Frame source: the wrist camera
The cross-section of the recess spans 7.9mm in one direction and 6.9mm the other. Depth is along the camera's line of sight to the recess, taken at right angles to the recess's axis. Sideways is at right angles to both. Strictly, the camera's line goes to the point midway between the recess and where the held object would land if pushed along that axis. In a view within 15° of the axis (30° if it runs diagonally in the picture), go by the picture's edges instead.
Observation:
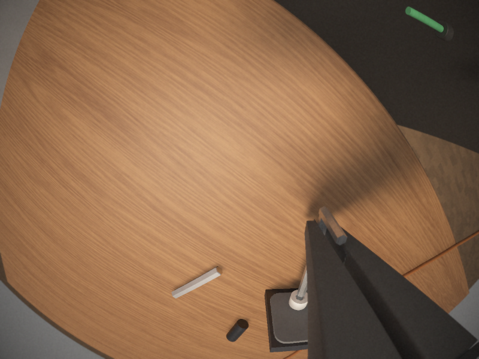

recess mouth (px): (300,296)
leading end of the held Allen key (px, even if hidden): (300,294)
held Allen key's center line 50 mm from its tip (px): (314,252)
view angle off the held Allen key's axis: 41 degrees
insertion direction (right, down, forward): [-0.04, 0.93, 0.37]
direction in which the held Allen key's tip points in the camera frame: [-0.04, 0.93, 0.37]
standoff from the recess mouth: 3.0 mm
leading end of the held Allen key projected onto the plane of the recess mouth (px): (300,296)
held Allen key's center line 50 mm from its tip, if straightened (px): (314,252)
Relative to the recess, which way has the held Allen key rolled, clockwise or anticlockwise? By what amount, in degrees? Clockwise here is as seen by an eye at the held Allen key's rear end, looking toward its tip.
Can't tell exactly from this view: somewhere between 7 degrees clockwise and 30 degrees anticlockwise. A closer look or another angle would help.
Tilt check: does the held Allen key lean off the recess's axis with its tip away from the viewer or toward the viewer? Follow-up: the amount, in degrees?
0 degrees
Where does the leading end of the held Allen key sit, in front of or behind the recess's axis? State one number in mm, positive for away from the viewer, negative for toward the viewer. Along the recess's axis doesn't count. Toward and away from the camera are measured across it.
0.1
